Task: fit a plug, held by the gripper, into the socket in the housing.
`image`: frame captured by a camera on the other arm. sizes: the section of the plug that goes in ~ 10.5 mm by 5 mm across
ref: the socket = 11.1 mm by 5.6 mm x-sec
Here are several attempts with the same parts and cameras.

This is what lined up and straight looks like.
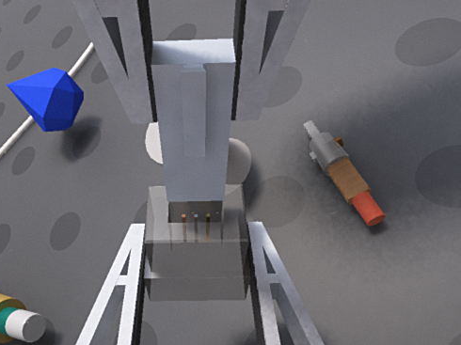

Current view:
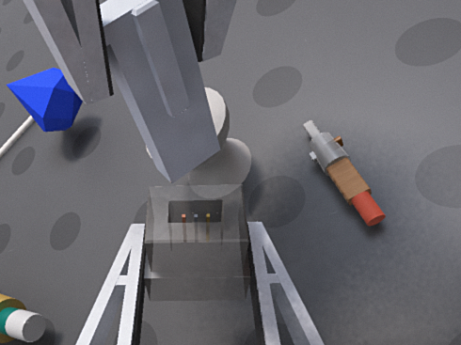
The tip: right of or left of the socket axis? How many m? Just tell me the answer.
Left, 0.001 m
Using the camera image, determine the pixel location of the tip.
x=188, y=160
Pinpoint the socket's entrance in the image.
x=195, y=211
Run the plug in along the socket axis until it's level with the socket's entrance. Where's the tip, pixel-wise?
x=190, y=205

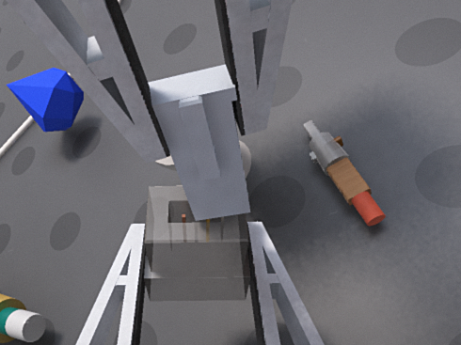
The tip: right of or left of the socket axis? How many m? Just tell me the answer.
Right, 0.005 m
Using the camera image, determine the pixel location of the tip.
x=222, y=207
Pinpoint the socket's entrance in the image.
x=195, y=211
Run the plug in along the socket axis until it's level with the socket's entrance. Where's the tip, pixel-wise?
x=221, y=214

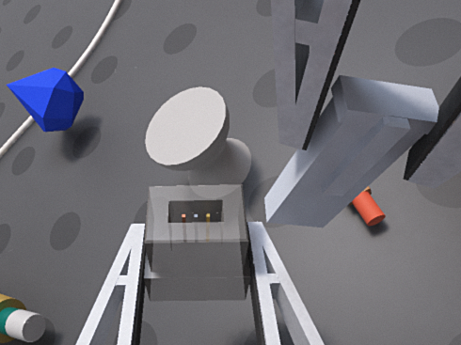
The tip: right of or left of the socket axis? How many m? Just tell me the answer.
Right, 0.018 m
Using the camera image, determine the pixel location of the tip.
x=292, y=213
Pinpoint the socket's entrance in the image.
x=195, y=211
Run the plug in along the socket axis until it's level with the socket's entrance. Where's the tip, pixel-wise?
x=287, y=229

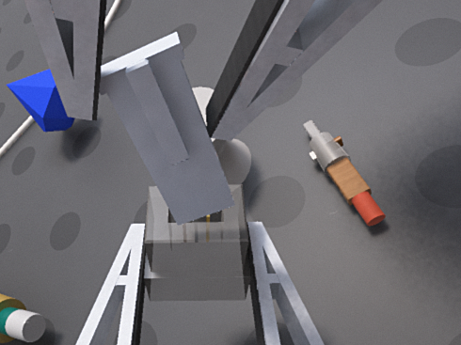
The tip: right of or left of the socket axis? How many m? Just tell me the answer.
Right, 0.002 m
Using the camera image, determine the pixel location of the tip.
x=204, y=207
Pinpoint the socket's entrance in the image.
x=195, y=211
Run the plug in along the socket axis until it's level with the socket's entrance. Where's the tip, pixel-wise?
x=204, y=231

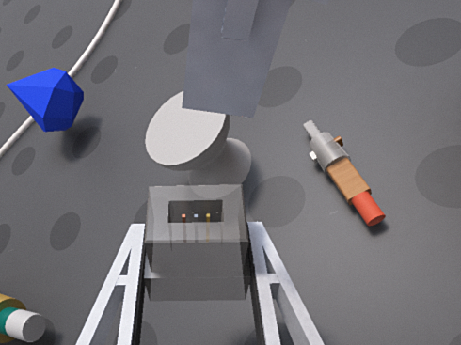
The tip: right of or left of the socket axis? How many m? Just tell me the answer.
Right, 0.004 m
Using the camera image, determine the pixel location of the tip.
x=218, y=102
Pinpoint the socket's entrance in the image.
x=195, y=211
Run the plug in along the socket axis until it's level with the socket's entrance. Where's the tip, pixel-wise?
x=213, y=205

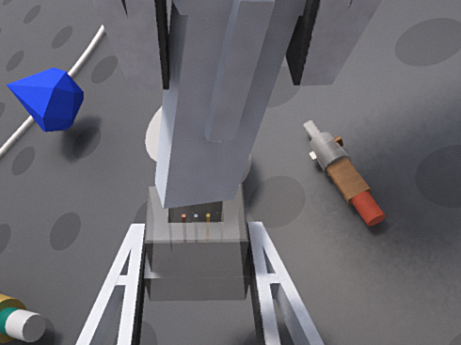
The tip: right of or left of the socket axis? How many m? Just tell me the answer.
0.000 m
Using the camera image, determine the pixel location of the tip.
x=194, y=192
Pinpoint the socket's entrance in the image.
x=195, y=211
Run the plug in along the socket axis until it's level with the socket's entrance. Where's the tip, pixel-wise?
x=195, y=257

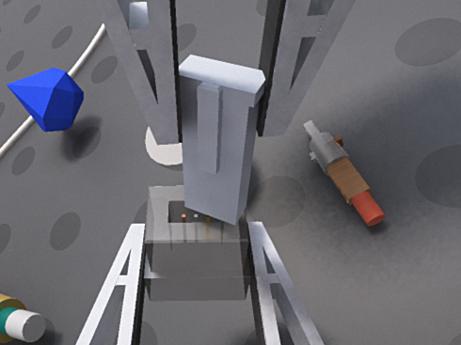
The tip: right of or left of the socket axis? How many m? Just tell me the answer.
Right, 0.004 m
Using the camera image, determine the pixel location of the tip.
x=215, y=207
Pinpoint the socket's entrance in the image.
x=195, y=211
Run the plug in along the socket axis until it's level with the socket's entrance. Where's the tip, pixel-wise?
x=214, y=216
